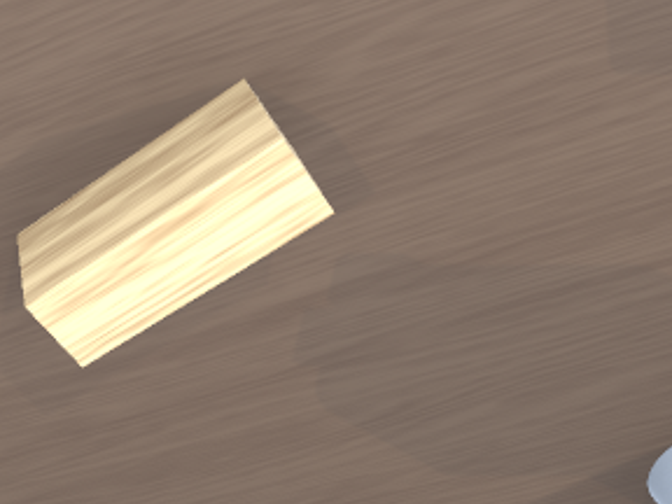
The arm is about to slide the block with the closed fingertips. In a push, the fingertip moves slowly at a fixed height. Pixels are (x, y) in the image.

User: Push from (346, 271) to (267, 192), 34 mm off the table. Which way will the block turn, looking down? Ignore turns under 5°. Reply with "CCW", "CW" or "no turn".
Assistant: CCW
